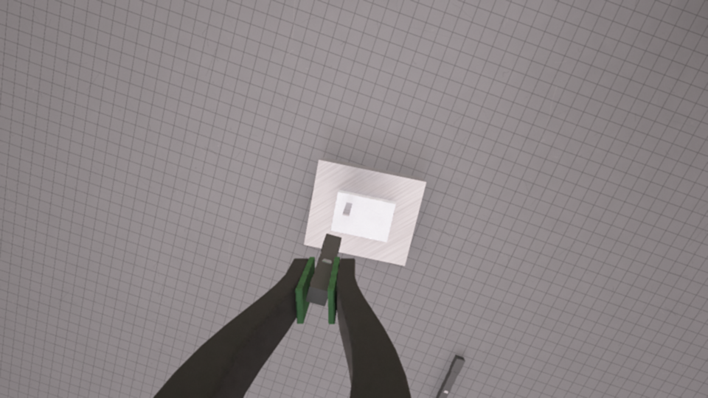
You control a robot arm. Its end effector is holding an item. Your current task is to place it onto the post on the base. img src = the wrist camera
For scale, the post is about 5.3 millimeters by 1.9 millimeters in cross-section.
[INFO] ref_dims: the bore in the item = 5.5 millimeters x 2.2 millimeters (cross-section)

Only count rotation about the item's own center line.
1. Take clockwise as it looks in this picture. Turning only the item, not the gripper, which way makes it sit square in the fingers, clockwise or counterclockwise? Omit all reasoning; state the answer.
counterclockwise
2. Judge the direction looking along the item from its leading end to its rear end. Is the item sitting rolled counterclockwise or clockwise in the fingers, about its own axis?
counterclockwise
